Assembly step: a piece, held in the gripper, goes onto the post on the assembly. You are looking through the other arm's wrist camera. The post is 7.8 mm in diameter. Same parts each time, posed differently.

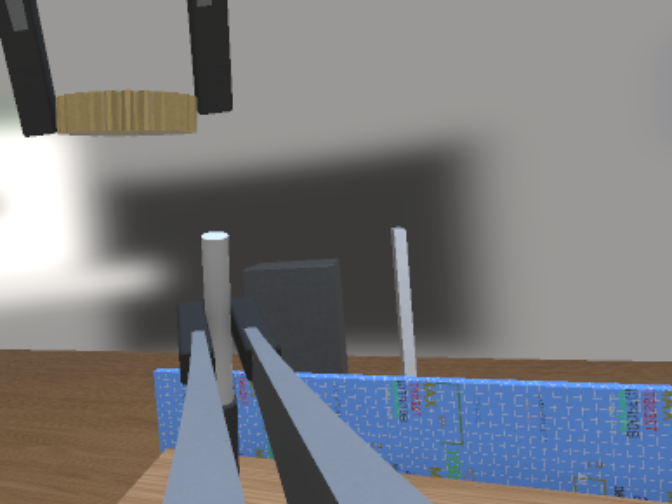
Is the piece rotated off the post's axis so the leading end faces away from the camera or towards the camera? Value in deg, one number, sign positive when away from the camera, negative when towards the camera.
-9
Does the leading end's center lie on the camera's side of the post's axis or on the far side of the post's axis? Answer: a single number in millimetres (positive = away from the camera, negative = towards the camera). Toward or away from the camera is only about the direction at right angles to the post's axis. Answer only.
-3
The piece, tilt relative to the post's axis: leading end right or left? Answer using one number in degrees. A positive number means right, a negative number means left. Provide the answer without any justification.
-4

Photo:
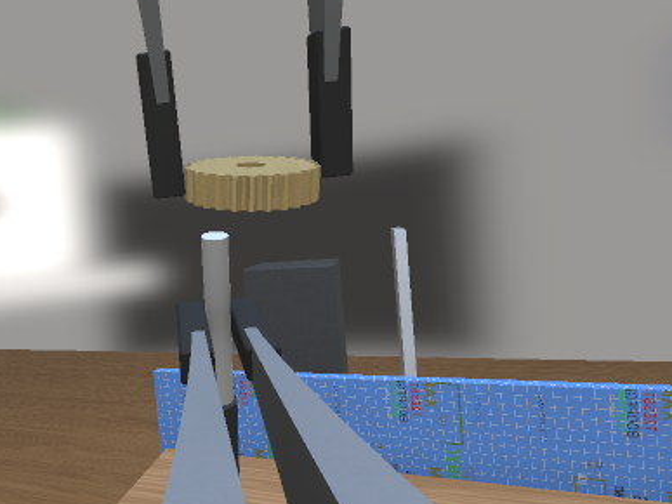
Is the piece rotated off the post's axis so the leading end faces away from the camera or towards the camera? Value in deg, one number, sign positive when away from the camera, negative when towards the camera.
-2
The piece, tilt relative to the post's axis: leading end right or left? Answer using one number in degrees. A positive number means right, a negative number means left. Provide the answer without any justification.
-2

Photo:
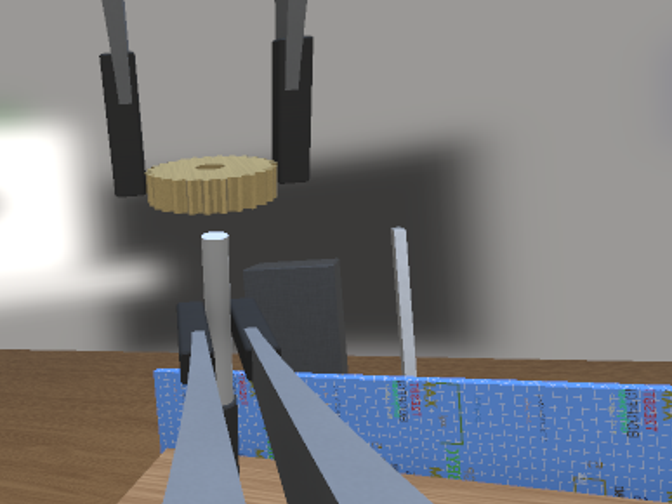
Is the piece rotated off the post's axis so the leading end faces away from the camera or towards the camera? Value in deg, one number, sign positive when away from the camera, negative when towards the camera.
0
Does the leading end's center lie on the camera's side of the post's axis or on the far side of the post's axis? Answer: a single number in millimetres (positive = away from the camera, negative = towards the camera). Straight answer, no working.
2
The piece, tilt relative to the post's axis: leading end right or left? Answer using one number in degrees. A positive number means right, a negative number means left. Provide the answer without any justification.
0

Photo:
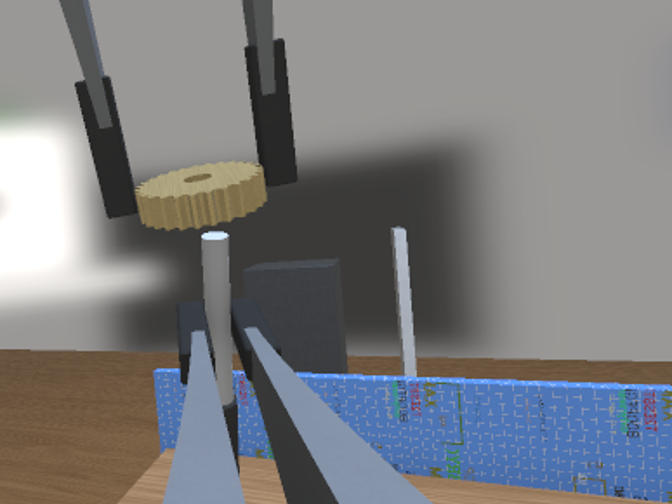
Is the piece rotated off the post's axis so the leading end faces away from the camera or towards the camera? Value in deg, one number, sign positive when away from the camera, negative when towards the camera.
1
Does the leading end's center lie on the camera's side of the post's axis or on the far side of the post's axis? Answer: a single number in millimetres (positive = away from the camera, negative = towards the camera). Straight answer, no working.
2
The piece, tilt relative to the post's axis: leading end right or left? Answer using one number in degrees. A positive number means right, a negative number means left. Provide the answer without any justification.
7

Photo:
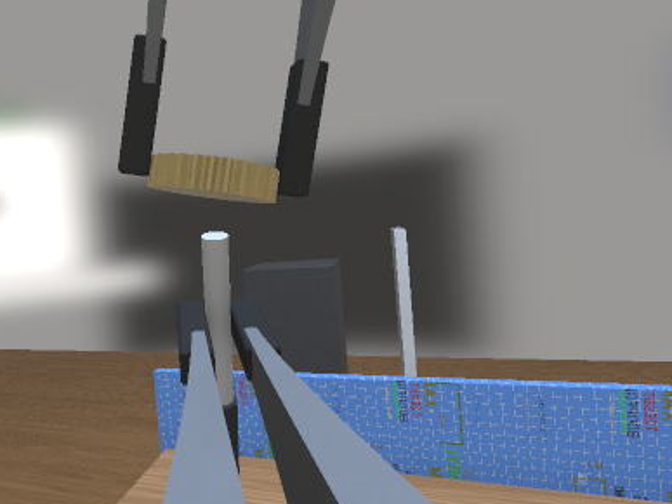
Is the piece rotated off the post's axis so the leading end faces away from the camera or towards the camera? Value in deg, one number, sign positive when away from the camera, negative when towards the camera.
-17
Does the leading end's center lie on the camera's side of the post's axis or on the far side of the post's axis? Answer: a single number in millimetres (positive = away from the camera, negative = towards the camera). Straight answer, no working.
3
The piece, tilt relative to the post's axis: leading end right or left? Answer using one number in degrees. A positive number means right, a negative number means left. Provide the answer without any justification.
-11

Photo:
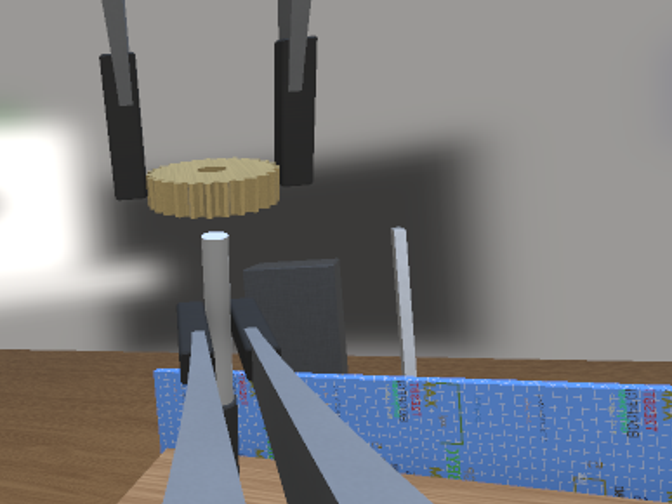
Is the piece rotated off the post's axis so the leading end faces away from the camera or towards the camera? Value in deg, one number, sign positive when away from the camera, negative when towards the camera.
0
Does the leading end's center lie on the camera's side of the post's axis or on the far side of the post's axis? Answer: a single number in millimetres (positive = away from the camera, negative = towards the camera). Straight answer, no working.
0
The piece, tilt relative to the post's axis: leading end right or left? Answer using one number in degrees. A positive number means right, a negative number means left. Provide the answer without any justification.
0

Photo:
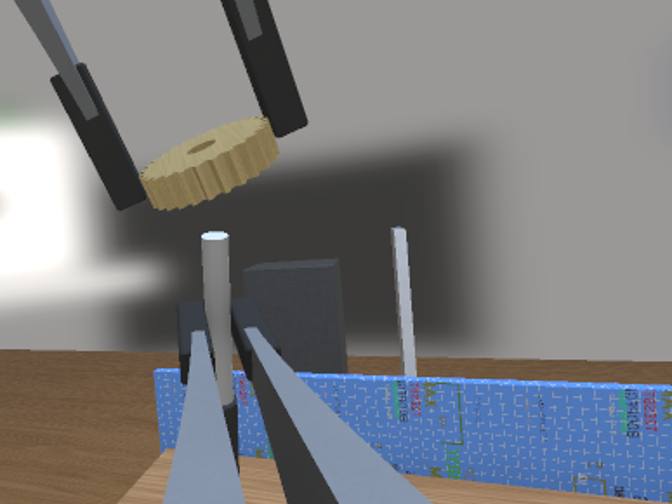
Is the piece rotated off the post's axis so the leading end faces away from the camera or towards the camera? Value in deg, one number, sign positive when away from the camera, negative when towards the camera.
4
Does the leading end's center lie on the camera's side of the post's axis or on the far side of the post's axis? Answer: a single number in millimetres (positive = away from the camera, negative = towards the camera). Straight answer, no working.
-4
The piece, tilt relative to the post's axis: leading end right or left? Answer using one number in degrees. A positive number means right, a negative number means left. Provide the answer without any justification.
20

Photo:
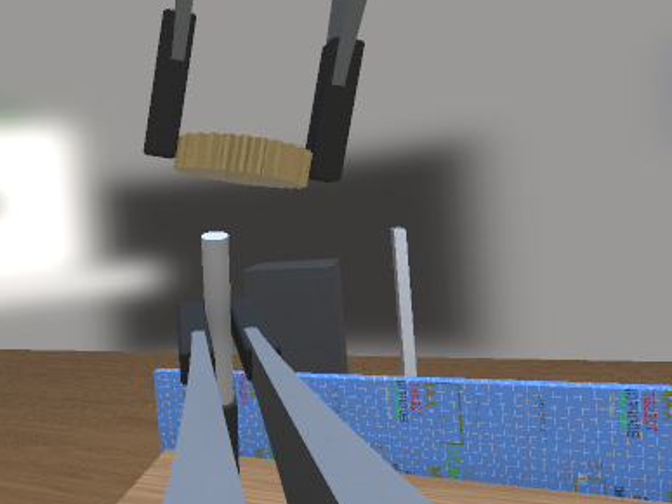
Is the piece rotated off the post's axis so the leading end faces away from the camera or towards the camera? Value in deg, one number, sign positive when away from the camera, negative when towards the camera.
-17
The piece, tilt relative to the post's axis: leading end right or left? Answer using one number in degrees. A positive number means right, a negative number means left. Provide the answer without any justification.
-11
